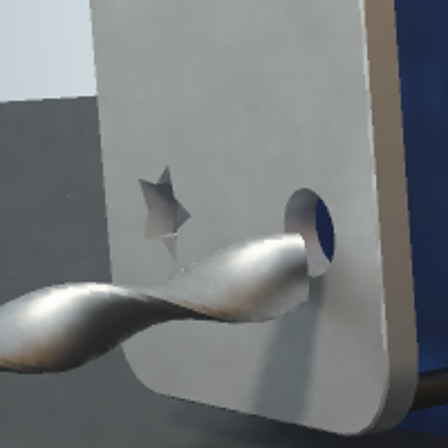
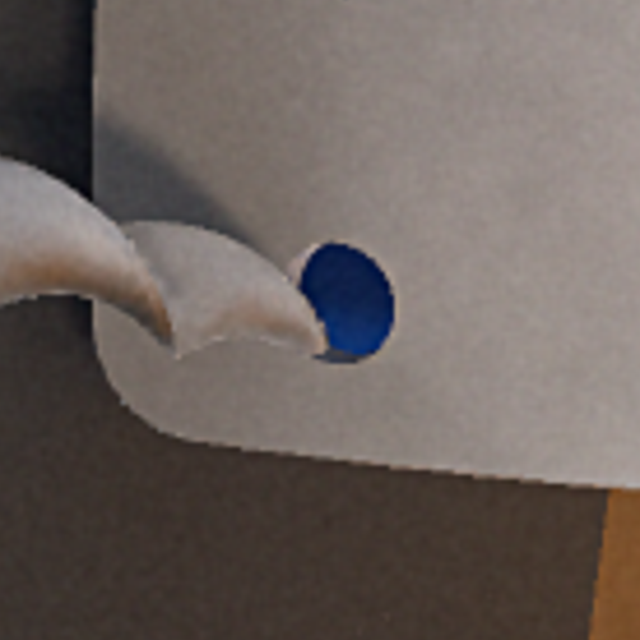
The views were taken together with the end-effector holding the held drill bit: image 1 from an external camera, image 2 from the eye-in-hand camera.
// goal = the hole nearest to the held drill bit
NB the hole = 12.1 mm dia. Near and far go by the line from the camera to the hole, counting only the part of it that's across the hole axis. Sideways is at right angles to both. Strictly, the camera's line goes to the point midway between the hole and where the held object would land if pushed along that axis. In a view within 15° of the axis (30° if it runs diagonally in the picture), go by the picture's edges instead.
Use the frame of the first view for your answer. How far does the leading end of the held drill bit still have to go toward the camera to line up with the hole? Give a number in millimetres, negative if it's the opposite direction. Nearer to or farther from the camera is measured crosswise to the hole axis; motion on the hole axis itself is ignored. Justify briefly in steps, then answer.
The first view: leading end at (301, 269), hole at (309, 232)
The second view: leading end at (283, 317), hole at (336, 304)
Let g be the gap along the axis, d the offset away from the first view's camera, and s the offset downward in the first view
s ≈ 4.8 mm
In the first view it looks 1.8 mm out along the axis: 0.83 g + 0.55 d = 1.8
In the second view it looks -1.1 mm across the axis (down is positive): -0.95 d - 0.32 s = -1.1
Solving: g = 2.5 mm, d = -0.5 mm
Final answer: -0.5
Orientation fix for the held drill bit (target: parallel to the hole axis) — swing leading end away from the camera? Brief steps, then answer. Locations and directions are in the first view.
If it were straight, the held drill bit would be seen about 57° from end-on
It's seen about 74° from end-on
Its back end leans 74 - 57 = 17° away from the camera, so its leading end points toward the camera
Final answer: yes
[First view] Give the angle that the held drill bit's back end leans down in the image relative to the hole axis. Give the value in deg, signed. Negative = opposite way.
4
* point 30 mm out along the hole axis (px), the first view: (121, 264)
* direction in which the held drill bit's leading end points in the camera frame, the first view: [0.94, -0.23, 0.25]
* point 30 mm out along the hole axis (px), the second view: (205, 368)
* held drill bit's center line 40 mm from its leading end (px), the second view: (36, 249)
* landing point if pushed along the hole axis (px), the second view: (293, 313)
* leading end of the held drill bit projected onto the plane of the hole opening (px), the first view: (317, 266)
